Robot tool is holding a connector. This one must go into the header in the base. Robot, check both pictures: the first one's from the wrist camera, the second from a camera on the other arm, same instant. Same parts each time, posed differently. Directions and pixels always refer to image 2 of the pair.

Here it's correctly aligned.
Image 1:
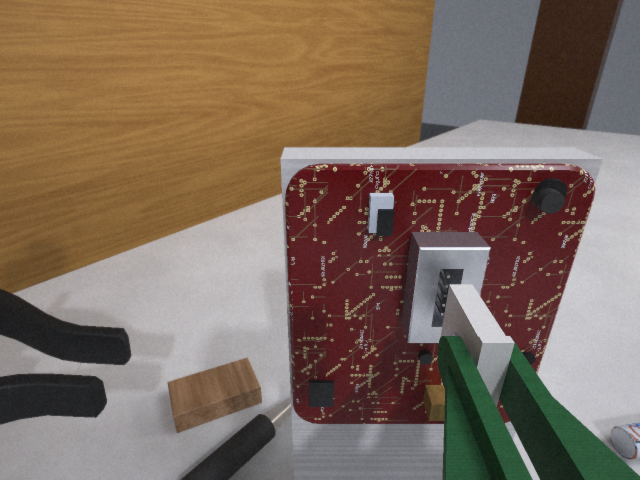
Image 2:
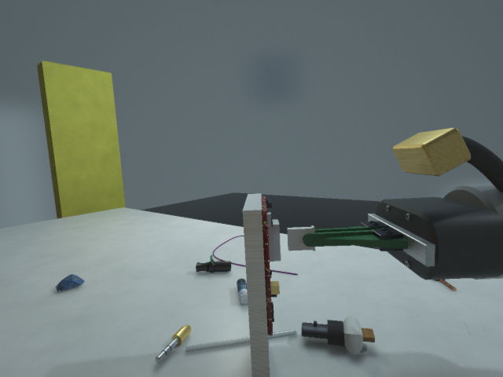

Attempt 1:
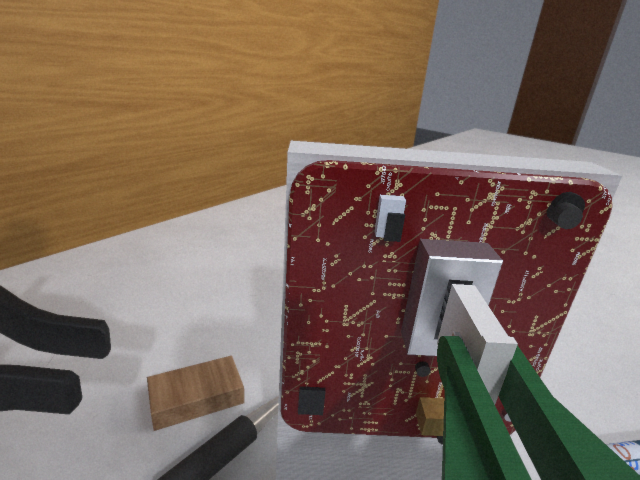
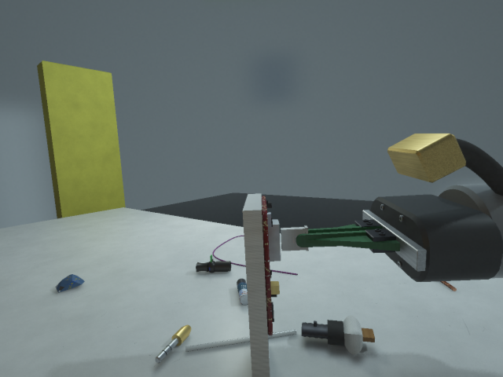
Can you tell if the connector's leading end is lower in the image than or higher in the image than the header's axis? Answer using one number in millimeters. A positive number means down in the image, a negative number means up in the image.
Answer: 0
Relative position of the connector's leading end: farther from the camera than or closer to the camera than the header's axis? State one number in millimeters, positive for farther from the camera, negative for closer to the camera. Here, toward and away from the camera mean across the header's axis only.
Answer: 0
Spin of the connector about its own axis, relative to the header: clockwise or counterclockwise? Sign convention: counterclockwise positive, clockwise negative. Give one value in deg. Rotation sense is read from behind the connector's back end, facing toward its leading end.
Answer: 0
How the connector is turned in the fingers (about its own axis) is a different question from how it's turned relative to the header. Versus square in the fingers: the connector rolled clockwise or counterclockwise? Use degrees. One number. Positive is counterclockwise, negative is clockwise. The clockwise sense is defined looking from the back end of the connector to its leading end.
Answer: -4
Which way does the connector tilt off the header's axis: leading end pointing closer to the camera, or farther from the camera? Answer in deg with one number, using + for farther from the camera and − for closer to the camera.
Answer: 0
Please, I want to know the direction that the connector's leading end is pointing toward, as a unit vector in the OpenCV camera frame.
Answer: [-1.00, 0.05, 0.04]

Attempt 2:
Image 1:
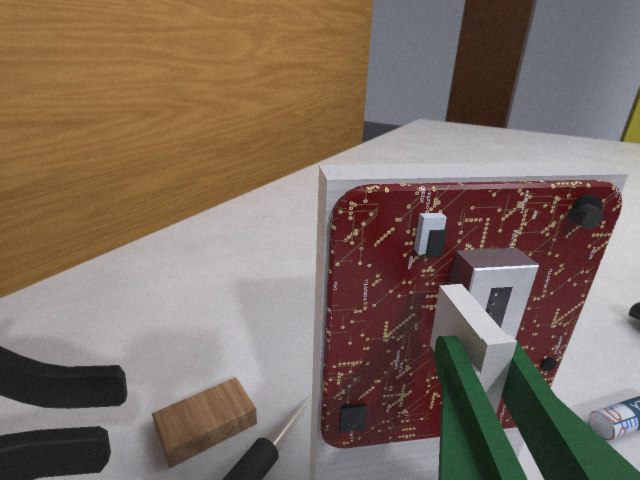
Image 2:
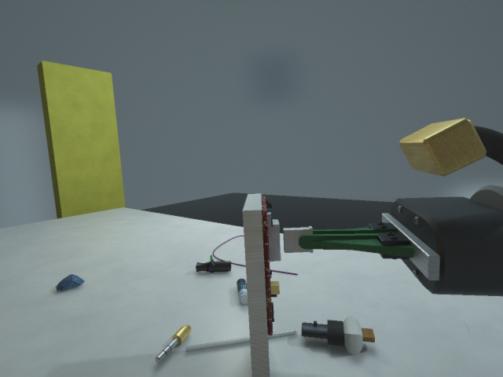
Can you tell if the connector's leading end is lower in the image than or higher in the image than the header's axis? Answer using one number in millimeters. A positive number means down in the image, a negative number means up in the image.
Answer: 1
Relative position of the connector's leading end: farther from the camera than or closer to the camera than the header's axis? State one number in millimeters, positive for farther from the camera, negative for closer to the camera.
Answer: -16
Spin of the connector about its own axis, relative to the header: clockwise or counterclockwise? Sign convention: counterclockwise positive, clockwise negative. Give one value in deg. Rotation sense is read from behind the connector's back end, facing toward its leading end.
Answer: 2
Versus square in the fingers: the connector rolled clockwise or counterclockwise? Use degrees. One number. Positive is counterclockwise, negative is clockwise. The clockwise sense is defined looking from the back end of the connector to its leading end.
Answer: 0
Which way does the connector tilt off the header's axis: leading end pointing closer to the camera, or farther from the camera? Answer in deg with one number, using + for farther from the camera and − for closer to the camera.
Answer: 0
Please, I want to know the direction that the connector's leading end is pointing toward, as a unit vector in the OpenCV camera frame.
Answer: [-1.00, 0.05, 0.04]
